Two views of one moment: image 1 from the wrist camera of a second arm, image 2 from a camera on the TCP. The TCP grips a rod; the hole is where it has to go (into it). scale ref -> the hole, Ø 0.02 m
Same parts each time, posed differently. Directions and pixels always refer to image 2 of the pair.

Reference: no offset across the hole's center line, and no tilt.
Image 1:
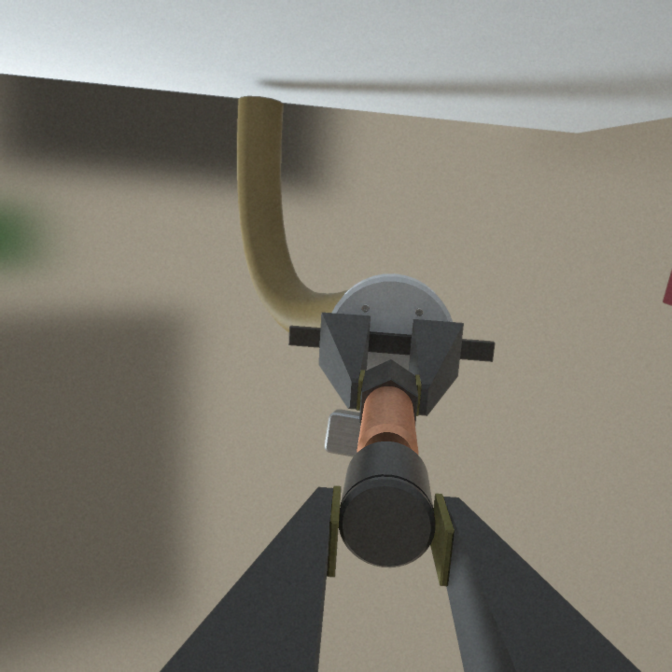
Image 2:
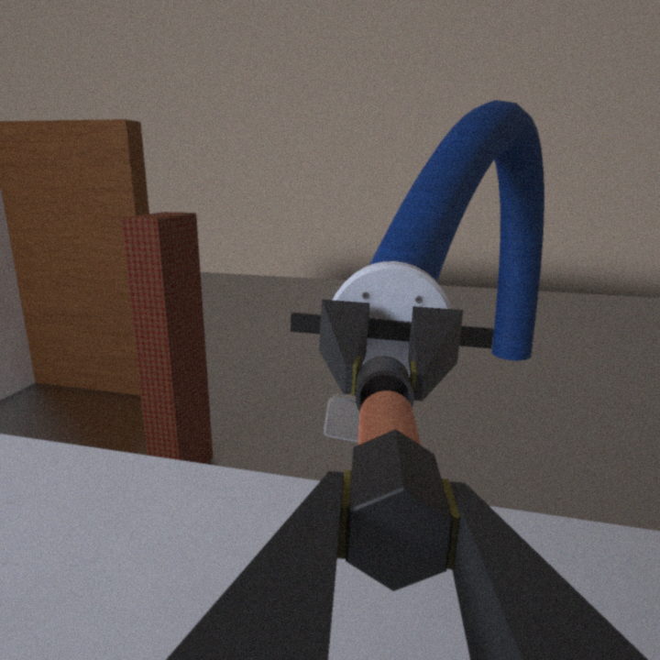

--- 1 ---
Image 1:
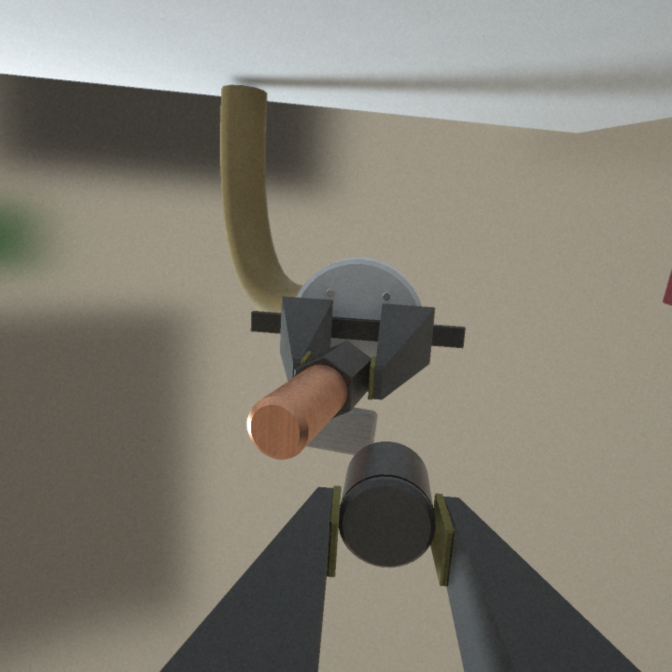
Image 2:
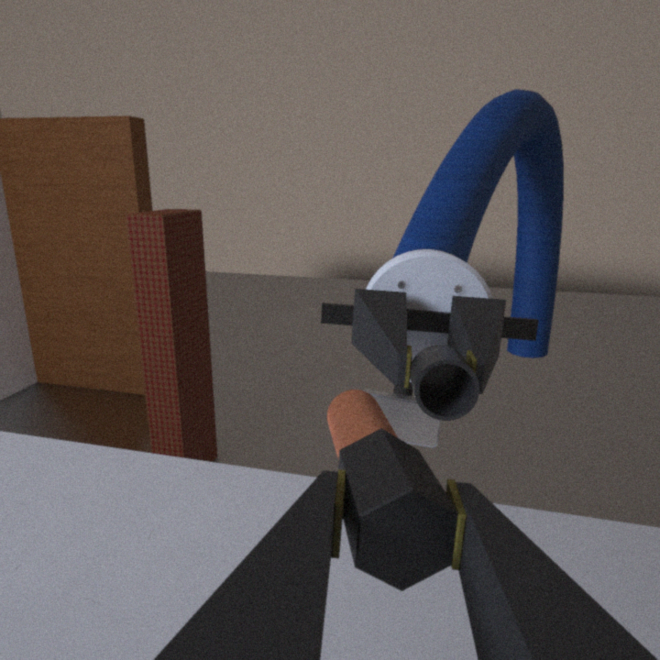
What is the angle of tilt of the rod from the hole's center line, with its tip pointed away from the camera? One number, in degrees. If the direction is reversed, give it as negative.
-3
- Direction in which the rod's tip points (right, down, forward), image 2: [-0.12, -0.22, 0.97]

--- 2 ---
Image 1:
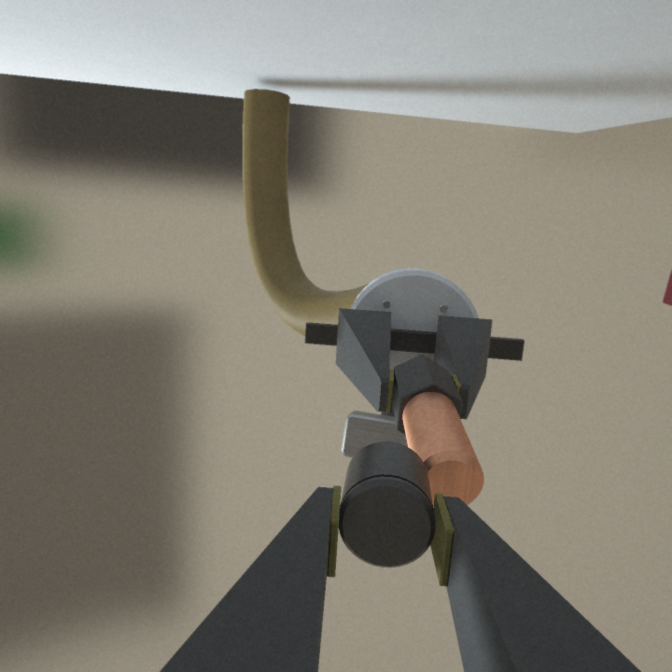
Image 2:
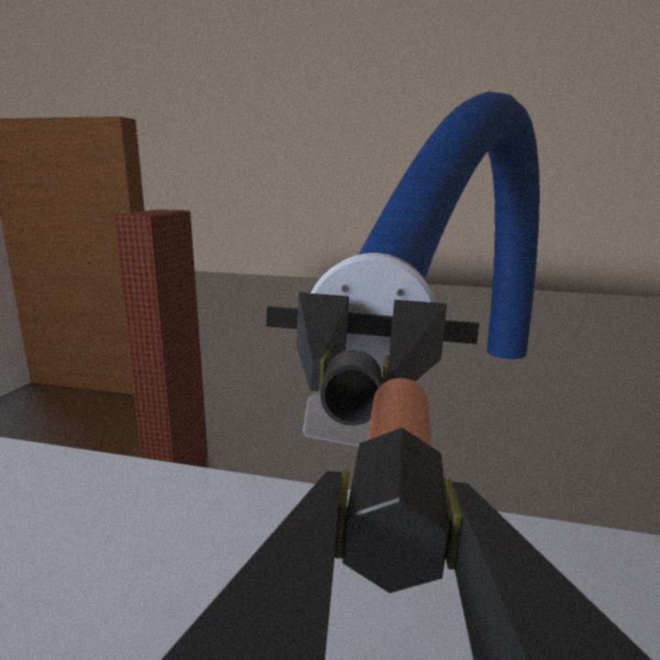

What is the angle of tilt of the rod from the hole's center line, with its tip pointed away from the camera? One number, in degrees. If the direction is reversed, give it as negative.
-5
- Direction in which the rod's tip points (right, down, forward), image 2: [0.15, -0.30, 0.94]

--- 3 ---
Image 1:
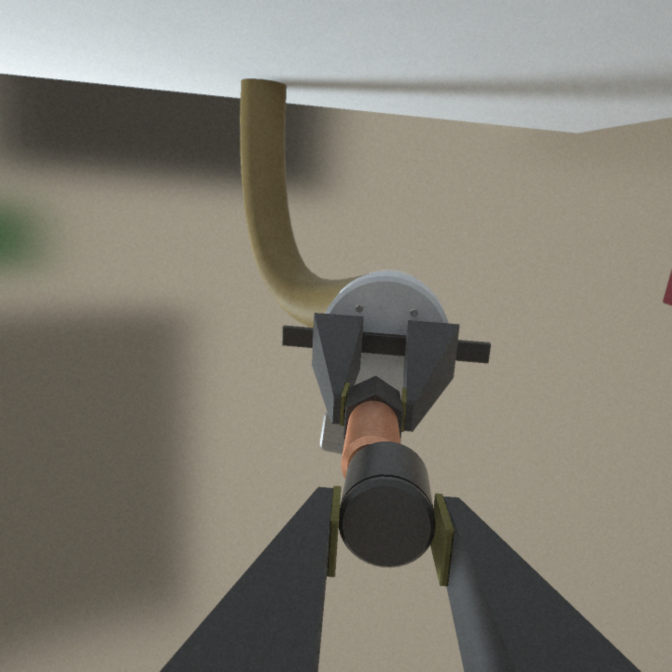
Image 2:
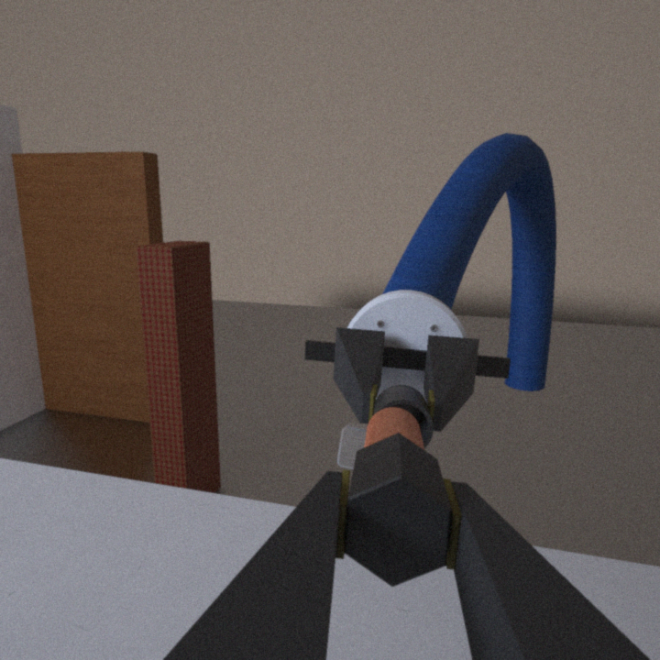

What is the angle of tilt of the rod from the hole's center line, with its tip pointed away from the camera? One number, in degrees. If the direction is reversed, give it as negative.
4
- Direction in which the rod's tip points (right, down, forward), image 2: [0.11, -0.09, 0.99]

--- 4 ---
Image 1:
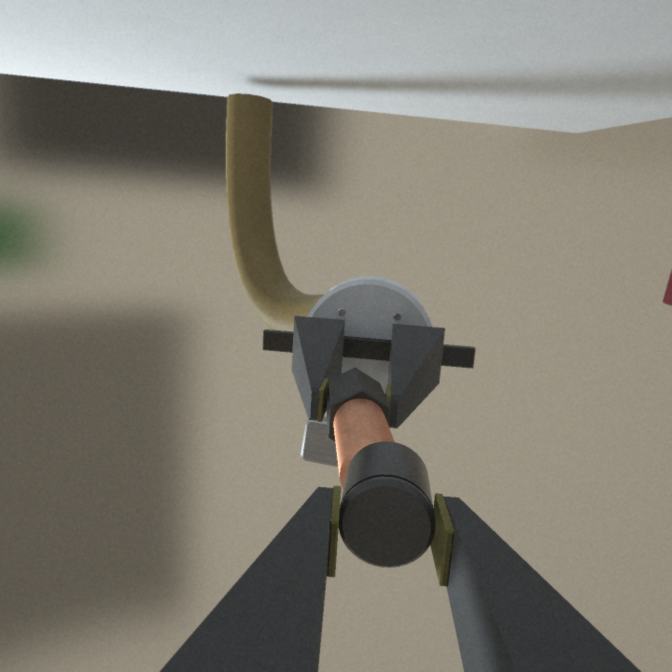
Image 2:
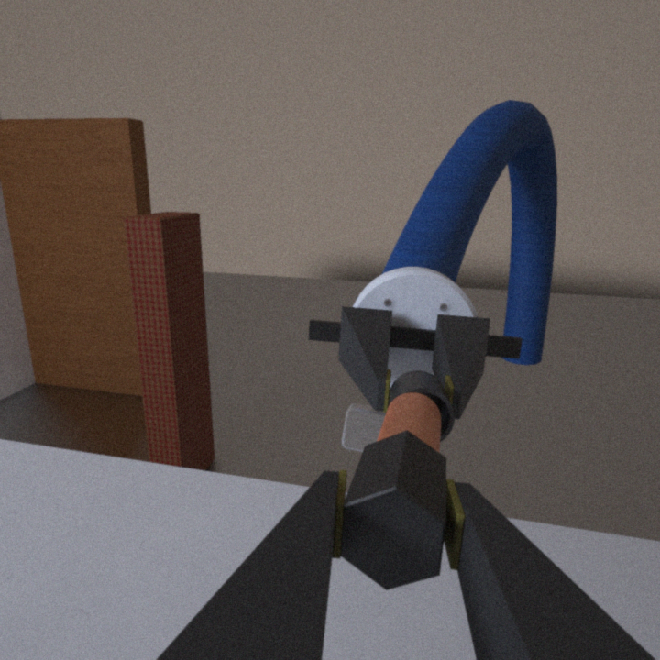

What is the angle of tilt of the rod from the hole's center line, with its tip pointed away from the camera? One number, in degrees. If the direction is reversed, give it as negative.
3
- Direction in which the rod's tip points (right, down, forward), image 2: [0.22, -0.20, 0.95]
